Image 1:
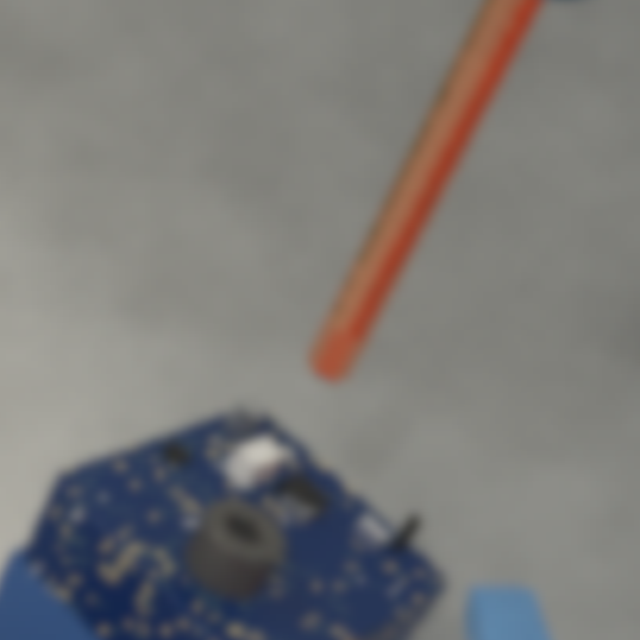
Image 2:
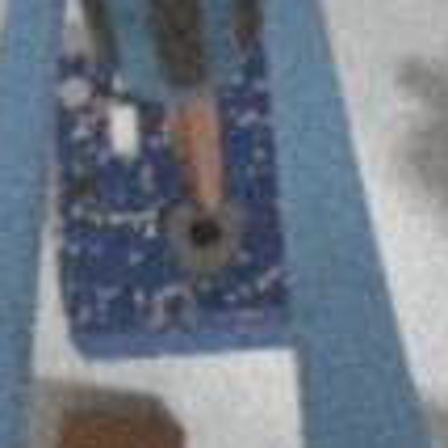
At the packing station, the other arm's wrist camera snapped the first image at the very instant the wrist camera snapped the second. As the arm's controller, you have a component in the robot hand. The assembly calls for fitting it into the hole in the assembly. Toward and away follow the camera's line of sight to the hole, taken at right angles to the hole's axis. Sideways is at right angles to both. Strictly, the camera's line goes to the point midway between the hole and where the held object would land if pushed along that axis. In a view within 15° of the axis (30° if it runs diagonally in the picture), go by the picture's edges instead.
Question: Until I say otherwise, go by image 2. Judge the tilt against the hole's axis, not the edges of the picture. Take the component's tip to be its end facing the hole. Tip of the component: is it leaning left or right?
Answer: Right.

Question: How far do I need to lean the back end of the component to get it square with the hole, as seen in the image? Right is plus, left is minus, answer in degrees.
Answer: 3°

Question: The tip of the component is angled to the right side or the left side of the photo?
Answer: It is angled to the right side.

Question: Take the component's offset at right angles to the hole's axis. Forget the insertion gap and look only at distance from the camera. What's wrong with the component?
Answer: Too close to the camera.

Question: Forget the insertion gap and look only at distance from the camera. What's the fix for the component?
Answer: Move it away from the camera.

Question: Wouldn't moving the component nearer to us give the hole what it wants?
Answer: No
